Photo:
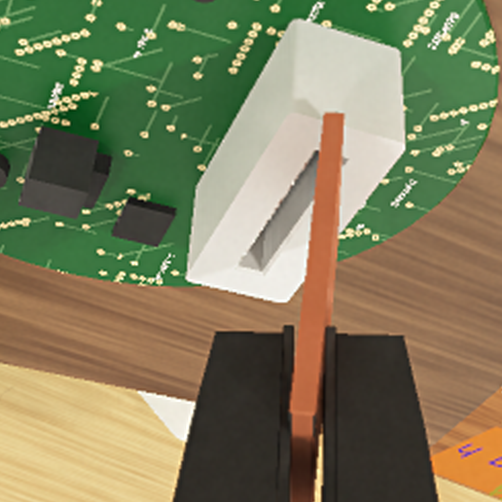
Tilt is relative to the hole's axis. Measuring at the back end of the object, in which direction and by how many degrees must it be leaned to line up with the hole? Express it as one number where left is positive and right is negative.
-4.5°
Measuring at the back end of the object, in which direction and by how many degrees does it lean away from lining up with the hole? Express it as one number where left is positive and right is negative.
+4.5°
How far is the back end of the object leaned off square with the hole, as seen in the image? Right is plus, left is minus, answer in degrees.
-4.5°
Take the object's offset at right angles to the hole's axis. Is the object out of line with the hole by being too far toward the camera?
Yes
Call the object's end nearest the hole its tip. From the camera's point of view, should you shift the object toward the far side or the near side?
The far side
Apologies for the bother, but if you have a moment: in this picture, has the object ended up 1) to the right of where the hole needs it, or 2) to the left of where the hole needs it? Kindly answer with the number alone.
1
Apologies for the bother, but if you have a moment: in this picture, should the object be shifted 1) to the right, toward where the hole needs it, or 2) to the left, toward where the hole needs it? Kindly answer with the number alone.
2
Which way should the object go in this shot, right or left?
It should go left.
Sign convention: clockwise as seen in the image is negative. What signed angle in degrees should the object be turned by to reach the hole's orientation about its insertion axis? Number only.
-22.0
